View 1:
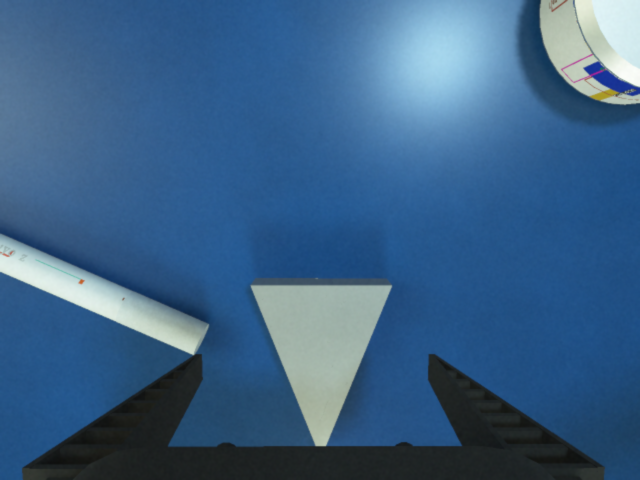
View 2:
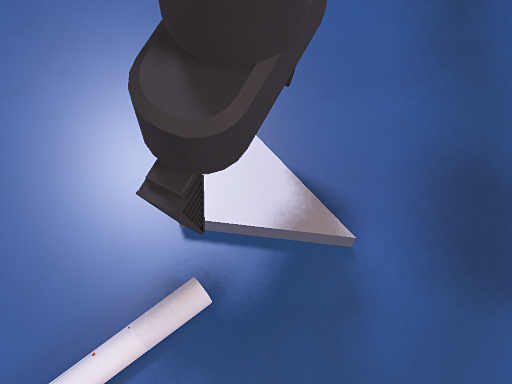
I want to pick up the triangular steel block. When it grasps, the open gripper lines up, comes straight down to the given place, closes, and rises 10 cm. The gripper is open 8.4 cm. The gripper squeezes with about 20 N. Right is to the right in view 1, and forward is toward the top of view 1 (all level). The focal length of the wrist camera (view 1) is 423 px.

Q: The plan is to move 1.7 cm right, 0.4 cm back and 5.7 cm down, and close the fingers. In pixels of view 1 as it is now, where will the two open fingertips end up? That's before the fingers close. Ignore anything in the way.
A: (265, 327) and (431, 327)

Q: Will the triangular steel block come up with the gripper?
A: Yes.
